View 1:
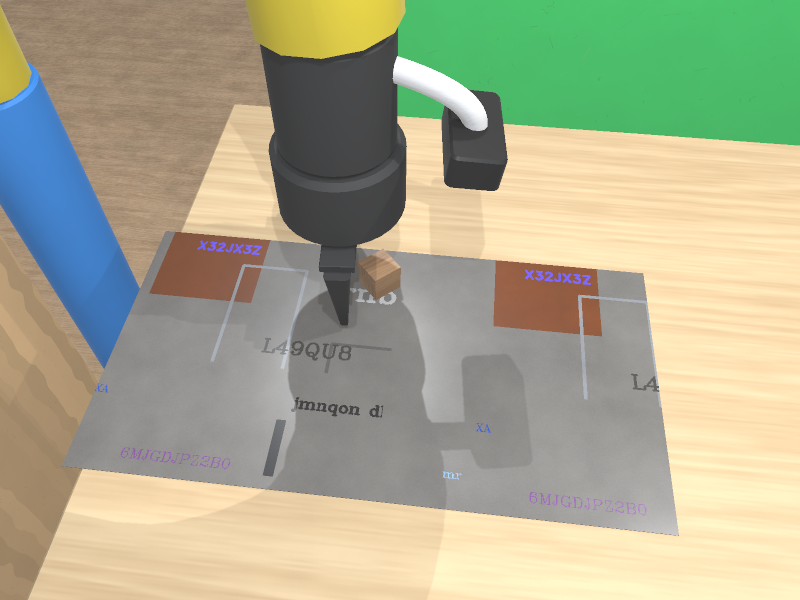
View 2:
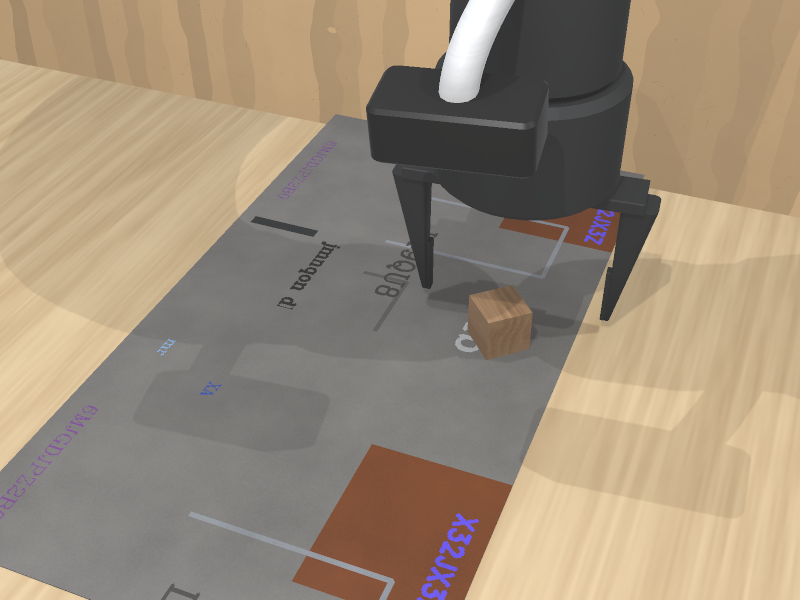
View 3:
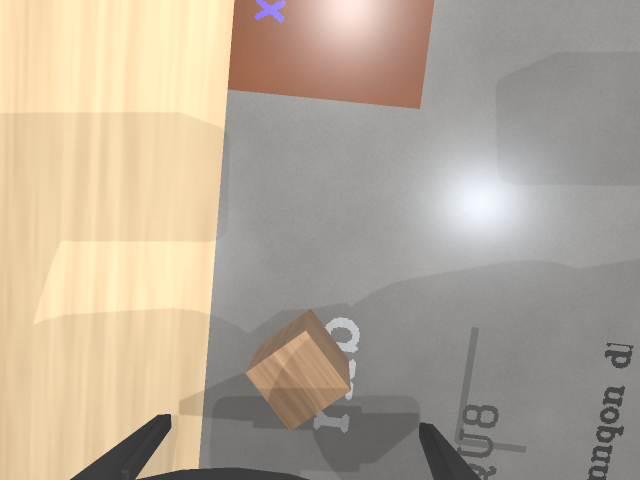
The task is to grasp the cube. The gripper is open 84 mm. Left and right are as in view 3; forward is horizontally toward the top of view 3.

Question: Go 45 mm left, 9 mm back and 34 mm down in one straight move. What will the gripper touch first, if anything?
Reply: The table
